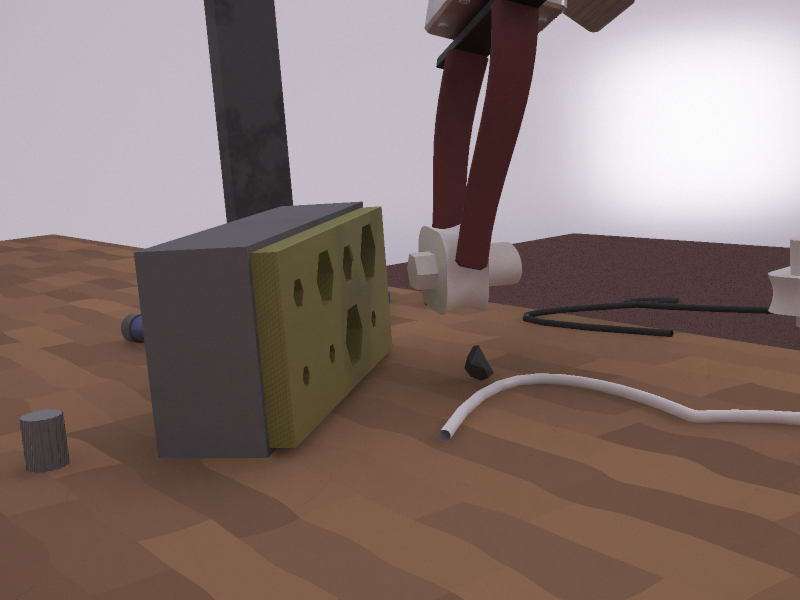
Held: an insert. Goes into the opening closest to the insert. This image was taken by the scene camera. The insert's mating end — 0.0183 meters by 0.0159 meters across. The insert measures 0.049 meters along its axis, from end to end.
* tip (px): [412, 271]
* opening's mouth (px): [348, 264]
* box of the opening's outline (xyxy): [343, 245, 353, 282]
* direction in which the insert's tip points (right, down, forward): [-0.96, 0.09, -0.26]
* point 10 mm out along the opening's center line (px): [368, 263]
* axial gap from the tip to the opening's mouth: 30.5 mm
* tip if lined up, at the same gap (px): [411, 261]
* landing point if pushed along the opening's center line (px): [349, 274]
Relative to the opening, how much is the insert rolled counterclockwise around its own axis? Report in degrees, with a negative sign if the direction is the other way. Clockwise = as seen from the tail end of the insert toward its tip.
4
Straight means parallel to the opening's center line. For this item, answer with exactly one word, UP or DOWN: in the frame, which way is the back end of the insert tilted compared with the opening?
UP
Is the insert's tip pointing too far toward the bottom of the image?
Yes
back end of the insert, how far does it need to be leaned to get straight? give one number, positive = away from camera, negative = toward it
-28°
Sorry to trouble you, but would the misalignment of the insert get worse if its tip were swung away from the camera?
No
